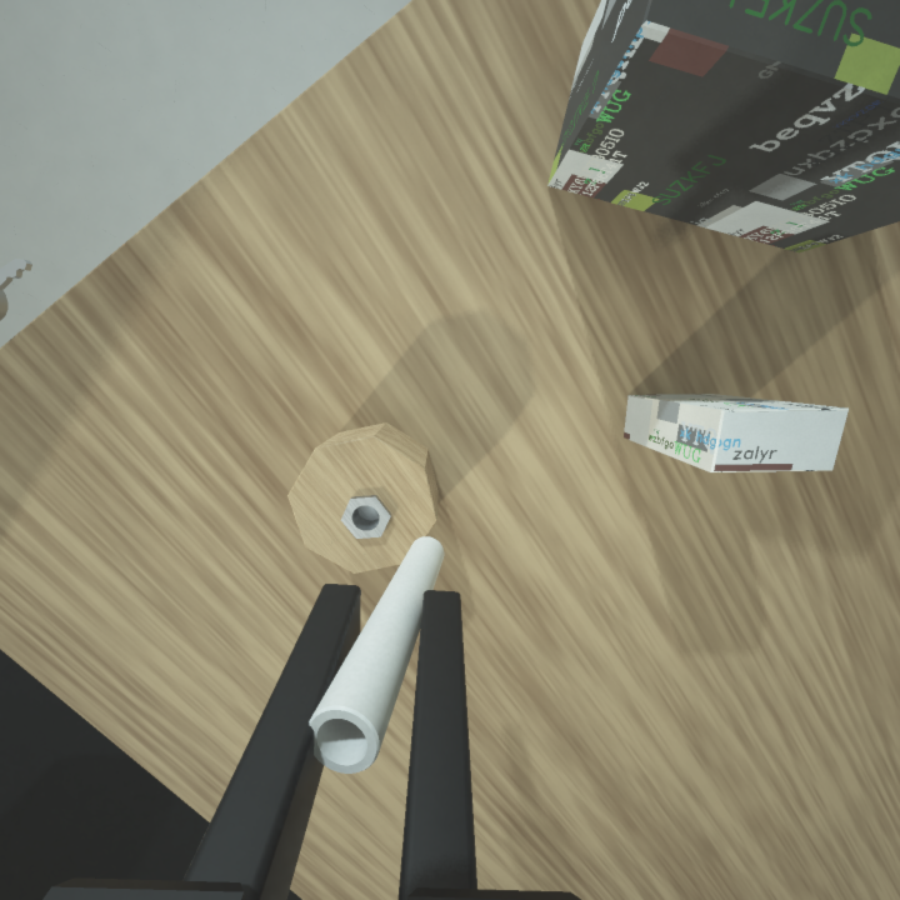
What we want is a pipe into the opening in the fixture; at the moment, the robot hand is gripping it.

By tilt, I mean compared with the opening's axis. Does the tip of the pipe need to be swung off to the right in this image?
No.
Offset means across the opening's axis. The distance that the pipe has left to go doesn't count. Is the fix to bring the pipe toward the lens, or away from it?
Away from the lens, 13.5 mm.
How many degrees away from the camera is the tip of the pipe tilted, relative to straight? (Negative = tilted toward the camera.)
2.9°
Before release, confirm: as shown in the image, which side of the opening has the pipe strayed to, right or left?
Right
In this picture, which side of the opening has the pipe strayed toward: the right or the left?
It has strayed toward the right.
